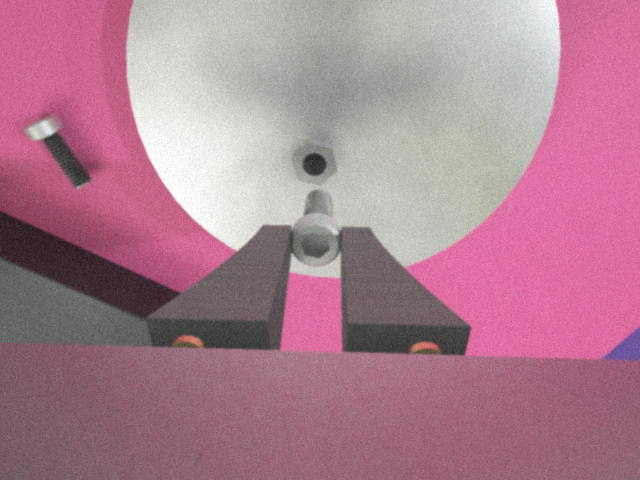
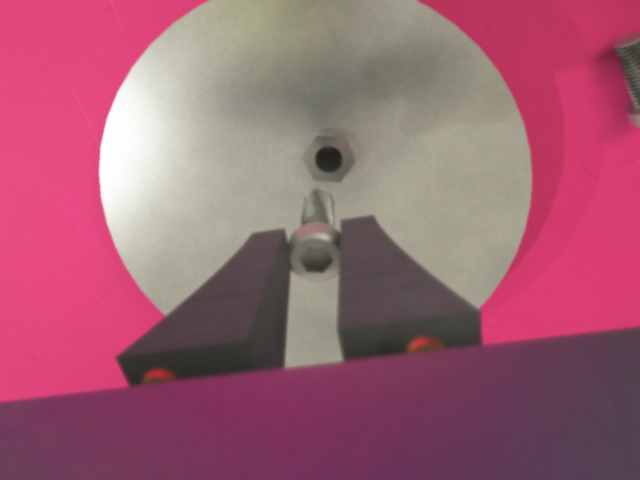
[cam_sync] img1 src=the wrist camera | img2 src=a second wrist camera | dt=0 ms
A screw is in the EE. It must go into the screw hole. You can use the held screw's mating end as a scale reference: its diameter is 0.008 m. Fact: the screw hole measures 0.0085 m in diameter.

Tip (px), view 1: (318,201)
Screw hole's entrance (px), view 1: (314,164)
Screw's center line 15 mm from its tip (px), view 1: (317,223)
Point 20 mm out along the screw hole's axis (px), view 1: (312,188)
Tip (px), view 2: (318,200)
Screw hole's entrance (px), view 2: (328,159)
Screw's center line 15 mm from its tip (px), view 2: (317,230)
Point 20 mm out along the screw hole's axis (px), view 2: (327,184)
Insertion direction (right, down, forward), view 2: [0.03, -0.47, 0.88]
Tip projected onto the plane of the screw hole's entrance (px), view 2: (321,161)
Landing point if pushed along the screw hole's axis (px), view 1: (321,163)
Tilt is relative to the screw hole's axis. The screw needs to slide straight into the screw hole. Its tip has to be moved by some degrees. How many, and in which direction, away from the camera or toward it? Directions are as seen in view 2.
3 degrees, away from the camera.
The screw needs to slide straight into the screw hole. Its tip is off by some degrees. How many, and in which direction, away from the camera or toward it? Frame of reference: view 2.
3 degrees, toward the camera.
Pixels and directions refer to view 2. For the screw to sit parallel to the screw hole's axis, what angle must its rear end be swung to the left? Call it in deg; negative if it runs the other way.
1
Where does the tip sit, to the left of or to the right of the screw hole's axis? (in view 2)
Left
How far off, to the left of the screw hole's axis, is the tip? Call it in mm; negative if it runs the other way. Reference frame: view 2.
2.2
